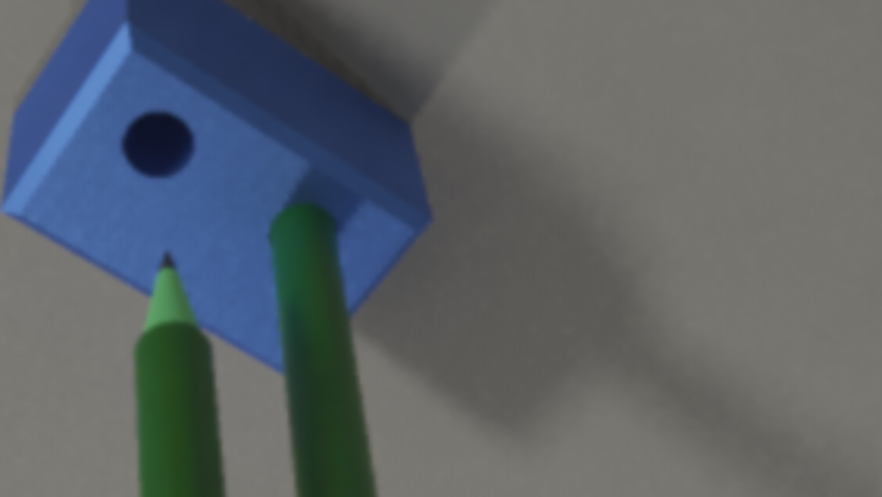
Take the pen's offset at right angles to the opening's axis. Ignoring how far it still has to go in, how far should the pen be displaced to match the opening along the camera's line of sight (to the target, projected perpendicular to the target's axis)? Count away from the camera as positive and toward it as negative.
-2 mm
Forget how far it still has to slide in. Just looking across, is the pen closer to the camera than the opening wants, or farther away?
farther away
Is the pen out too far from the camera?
Yes
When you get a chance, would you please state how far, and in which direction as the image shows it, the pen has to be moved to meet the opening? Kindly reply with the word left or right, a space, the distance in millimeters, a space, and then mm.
left 1 mm
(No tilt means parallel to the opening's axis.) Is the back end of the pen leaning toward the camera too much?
No
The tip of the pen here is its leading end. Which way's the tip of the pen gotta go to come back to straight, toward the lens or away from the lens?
Away
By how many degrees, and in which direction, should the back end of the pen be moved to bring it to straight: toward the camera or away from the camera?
4°, toward the camera
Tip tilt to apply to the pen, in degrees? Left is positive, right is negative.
-2°
